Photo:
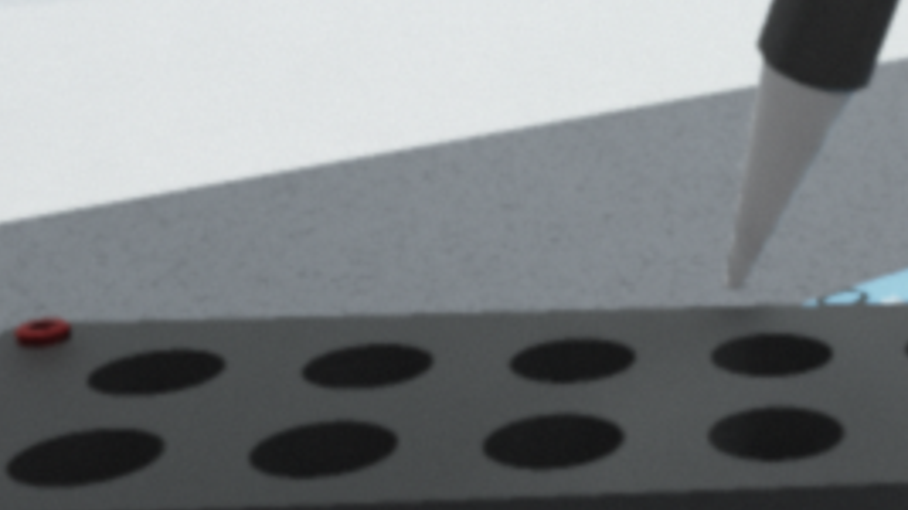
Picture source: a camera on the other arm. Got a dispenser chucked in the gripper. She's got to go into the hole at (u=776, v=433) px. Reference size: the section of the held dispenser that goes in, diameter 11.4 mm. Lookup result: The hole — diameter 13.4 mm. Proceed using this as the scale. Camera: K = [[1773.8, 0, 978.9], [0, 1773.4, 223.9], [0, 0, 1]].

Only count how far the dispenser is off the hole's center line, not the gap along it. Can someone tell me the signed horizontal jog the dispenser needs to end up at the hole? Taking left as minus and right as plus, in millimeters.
+4.4 mm
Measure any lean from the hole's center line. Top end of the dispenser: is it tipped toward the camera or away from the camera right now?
toward
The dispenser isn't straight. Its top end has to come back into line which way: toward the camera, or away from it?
away
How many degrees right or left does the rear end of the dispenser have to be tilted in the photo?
19° left.
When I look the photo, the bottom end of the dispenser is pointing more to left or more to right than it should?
left
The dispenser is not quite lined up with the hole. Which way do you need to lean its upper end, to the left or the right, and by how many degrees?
To the left, 19°
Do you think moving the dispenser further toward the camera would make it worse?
No
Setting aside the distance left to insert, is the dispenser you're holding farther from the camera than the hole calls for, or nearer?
Farther
